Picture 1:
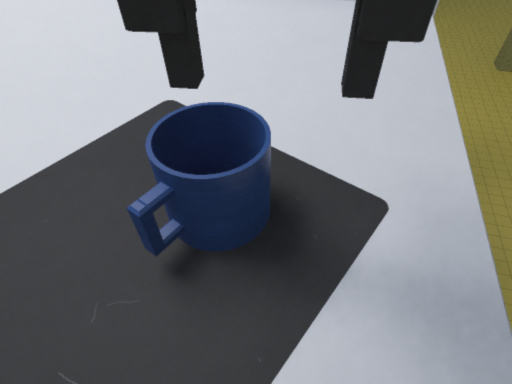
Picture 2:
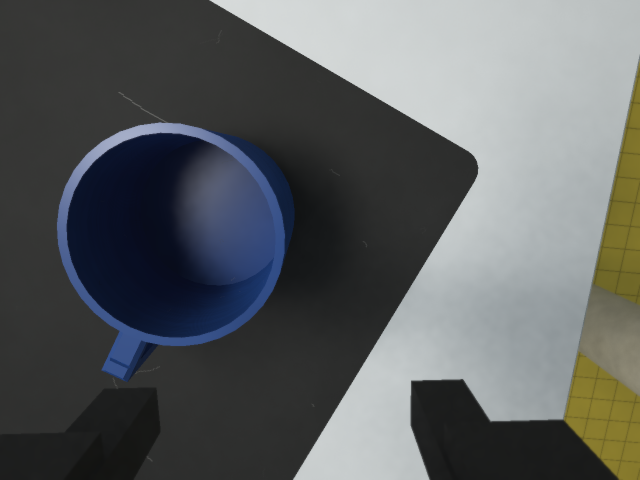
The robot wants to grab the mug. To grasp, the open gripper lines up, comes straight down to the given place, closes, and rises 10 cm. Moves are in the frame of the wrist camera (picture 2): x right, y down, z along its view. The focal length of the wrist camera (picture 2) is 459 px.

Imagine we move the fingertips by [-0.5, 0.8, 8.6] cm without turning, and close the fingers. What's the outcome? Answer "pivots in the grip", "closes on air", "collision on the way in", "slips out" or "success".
closes on air

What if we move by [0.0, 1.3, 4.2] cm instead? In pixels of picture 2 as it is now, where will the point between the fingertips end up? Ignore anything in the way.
[293, 399]

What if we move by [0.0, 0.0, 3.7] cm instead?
[293, 365]

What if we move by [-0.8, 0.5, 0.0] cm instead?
[254, 423]

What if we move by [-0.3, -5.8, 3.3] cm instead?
[283, 196]

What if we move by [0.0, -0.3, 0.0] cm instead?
[284, 394]
